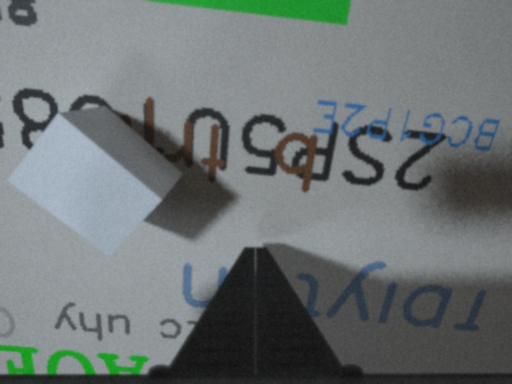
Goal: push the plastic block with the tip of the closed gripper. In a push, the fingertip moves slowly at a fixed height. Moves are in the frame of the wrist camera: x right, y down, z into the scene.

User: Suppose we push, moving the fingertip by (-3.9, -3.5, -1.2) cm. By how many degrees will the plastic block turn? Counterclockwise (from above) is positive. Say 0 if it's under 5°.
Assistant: 32

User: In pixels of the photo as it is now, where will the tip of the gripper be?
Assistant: (131, 148)

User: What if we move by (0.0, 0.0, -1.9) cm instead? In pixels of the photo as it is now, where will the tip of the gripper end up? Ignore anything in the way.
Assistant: (255, 266)

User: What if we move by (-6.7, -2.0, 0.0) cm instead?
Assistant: (67, 198)

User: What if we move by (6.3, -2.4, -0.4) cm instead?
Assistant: (440, 184)
